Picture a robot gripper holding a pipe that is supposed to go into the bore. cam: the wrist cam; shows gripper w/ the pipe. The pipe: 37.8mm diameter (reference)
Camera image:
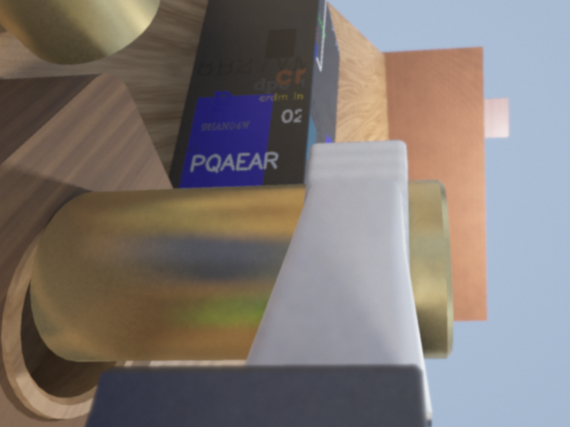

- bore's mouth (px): [94, 306]
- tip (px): [96, 273]
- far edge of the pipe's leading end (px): [142, 274]
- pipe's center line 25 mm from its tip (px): [200, 271]
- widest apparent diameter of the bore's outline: 178 px
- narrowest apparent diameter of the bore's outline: 110 px
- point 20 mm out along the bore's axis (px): [178, 304]
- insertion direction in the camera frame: [-1.00, 0.04, 0.08]
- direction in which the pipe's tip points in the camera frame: [-1.00, 0.04, 0.08]
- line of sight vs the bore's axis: 55 deg
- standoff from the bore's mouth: 0 mm
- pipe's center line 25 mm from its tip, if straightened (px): [200, 271]
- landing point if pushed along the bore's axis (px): [95, 273]
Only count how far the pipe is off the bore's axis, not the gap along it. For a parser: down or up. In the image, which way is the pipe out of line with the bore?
up
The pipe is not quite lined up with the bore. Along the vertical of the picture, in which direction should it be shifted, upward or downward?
Downward
